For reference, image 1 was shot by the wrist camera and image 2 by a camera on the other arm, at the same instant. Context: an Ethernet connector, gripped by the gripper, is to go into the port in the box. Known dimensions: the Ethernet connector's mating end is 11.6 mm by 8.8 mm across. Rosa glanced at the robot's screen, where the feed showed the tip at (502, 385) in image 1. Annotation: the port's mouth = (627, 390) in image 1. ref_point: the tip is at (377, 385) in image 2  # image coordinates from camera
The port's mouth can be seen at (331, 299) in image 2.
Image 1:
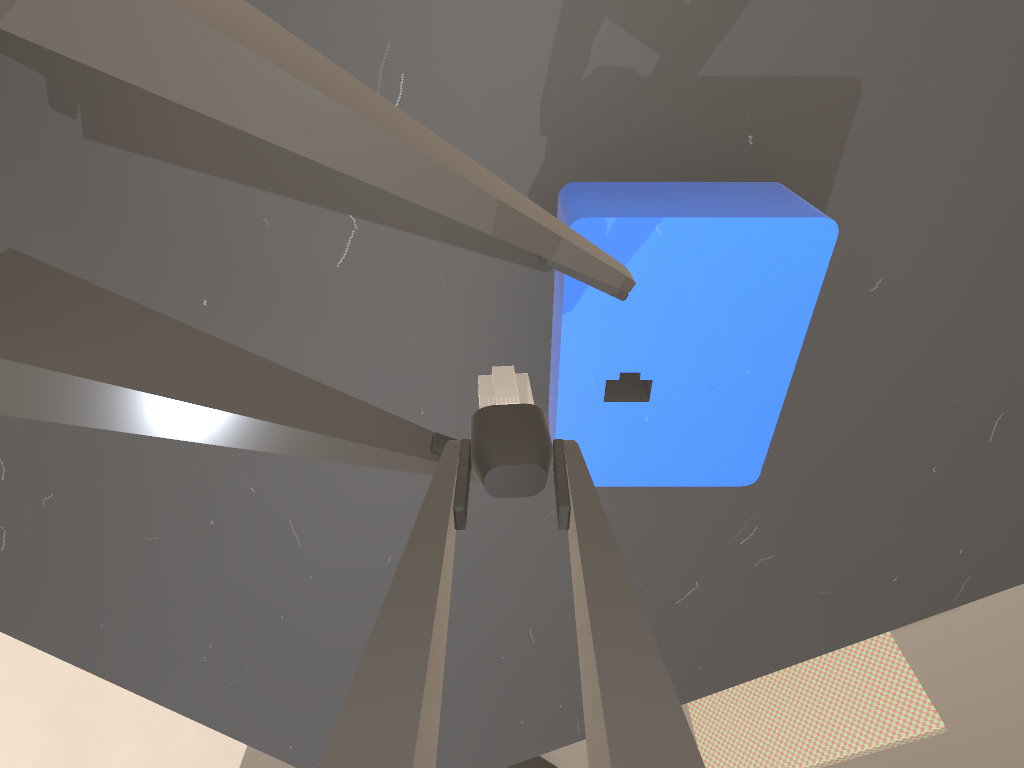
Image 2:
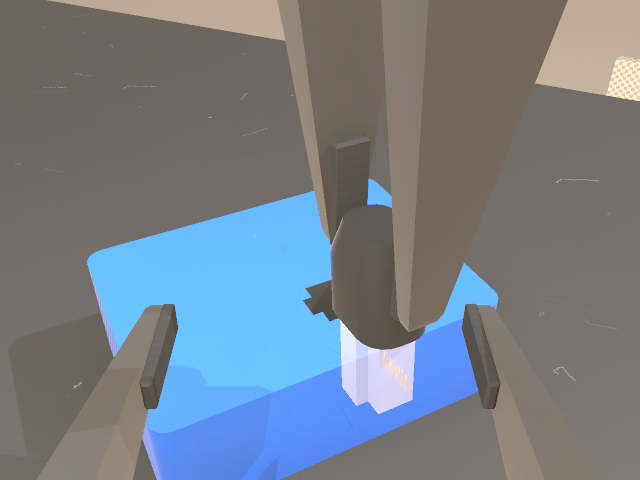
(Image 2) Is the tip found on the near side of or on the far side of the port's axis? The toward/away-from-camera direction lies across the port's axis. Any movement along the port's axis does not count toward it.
Near side

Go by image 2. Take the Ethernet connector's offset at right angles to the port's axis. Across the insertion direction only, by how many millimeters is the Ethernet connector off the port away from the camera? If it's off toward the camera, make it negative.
-31 mm

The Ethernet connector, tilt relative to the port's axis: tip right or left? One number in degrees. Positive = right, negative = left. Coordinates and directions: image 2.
2

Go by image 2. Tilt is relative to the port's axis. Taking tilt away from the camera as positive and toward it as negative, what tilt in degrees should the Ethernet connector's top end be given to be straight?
-4°

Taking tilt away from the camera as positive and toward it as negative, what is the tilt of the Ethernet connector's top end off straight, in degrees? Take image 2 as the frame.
+4°
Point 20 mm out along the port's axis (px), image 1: (642, 441)
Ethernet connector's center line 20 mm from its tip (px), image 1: (510, 439)
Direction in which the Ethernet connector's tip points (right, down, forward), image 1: [-0.09, -0.56, 0.82]
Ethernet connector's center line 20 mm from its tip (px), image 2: (378, 292)
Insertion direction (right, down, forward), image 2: [0.00, 0.80, 0.60]
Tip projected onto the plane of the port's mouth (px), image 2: (374, 419)
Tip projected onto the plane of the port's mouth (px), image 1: (503, 364)

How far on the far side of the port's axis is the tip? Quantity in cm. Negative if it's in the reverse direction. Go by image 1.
-1.3

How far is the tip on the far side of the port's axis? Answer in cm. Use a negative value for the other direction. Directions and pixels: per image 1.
-1.3

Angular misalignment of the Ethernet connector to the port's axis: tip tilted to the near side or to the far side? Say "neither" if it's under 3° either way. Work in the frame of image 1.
neither
